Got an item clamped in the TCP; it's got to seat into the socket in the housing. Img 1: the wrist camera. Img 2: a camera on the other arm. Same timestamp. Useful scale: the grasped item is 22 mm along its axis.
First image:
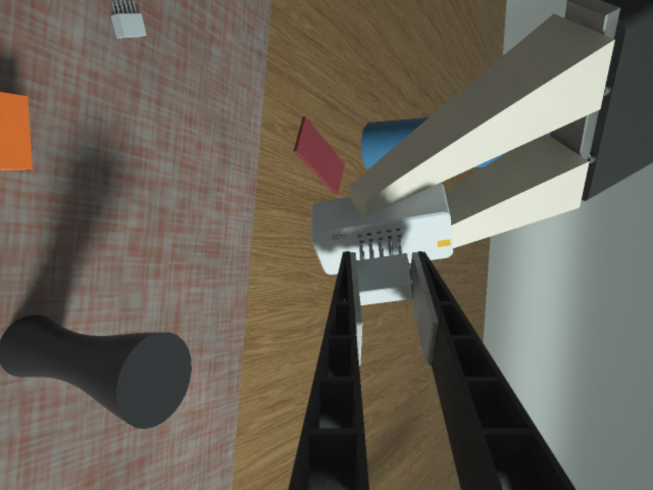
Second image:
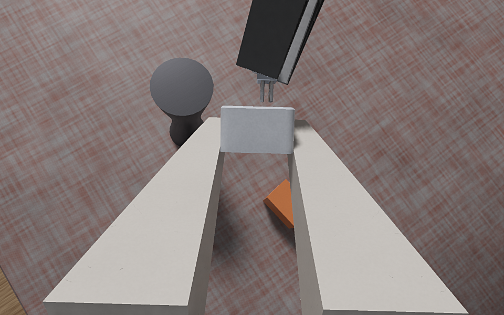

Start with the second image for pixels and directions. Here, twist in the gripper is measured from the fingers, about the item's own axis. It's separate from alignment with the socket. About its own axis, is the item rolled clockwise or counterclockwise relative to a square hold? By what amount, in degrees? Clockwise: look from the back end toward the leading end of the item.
Counterclockwise, 14°
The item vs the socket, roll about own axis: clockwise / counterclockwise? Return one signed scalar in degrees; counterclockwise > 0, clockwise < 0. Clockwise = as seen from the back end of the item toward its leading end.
0
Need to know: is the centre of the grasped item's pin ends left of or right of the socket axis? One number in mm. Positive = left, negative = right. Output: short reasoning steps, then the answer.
Leading end at (266, 101), socket at (272, 107)
Gap along the axis ≈ 2.4 mm
Pushed straight in, it lands at (265, 107)
Its miss has a component of 6.6 px left
Scale that way ≈ 2.44 px/mm
Offset = 6.6 / 2.44 = 2.7 mm
Answer: +2.7
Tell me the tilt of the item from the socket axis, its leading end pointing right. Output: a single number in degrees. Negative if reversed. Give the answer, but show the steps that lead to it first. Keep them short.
Leading end at (266, 101)
10 mm back along its center line: (266, 77)
If it were straight, that would be at (266, 77)
The difference has a component of 0.0 px left
At about 2.46 px/mm, that's 0.0 / 2.46 = 0.0 mm
Its back end leans asin(0.0 / 10) = 0° that way
Answer: 0
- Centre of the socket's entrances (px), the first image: (379, 236)
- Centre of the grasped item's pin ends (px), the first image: (380, 246)
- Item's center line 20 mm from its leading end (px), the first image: (384, 291)
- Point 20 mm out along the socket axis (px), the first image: (383, 280)
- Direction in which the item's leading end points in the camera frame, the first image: [0.00, -0.77, 0.64]
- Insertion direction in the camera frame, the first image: [0.00, -0.77, 0.64]
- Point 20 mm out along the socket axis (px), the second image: (274, 58)
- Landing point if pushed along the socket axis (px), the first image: (380, 241)
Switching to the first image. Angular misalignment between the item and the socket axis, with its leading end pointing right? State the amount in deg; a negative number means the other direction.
0
